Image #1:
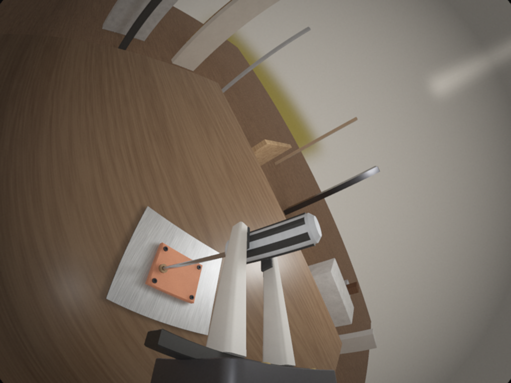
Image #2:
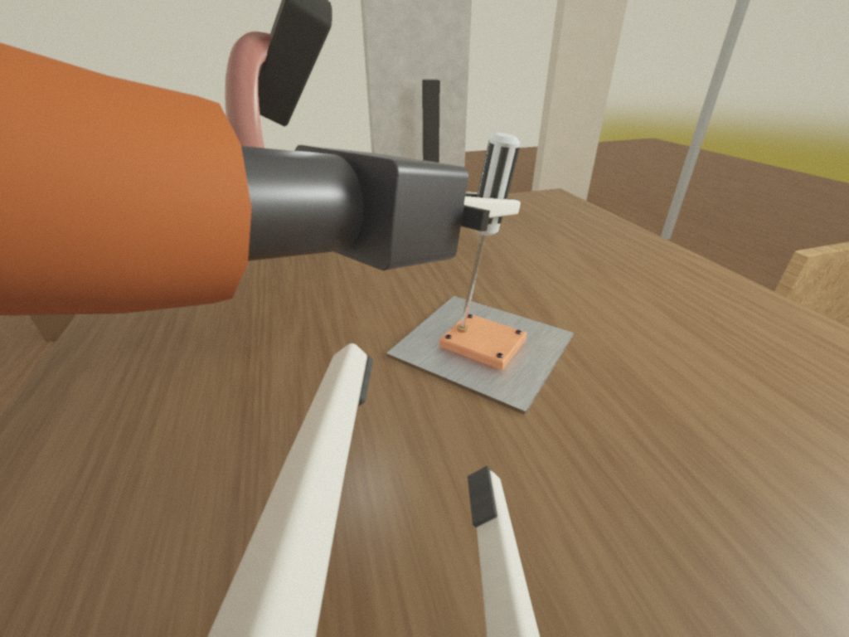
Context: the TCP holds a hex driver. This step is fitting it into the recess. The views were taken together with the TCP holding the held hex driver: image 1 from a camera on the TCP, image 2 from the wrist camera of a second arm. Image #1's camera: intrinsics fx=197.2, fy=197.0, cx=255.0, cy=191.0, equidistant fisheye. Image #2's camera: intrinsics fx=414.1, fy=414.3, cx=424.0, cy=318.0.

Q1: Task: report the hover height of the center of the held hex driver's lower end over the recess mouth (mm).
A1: 0 mm
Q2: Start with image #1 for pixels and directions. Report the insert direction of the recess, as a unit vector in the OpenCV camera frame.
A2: [-0.77, 0.41, 0.49]
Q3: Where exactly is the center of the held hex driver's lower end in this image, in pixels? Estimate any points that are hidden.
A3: (164, 268)
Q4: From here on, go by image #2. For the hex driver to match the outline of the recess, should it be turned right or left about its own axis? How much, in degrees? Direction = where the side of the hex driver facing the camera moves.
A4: Hard to tell from this view: somewhere between 14 degrees left and 45 degrees right. A closer look or another angle would help.
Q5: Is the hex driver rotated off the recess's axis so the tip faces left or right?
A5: left
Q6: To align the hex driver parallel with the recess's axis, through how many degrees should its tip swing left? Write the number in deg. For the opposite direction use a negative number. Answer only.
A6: -8
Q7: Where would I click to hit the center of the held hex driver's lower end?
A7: (462, 326)
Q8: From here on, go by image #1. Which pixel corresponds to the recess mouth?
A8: (164, 268)
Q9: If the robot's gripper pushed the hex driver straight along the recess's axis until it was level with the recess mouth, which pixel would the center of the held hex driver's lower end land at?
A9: (164, 268)
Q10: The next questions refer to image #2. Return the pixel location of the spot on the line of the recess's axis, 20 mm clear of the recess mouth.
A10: (463, 306)
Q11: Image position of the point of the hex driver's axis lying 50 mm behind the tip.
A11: (474, 273)
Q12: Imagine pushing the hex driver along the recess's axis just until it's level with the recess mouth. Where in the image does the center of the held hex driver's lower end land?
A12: (462, 326)
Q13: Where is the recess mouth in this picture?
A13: (462, 326)
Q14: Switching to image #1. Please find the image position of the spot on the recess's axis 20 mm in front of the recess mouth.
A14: (173, 265)
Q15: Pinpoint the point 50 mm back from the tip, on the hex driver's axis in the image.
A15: (198, 261)
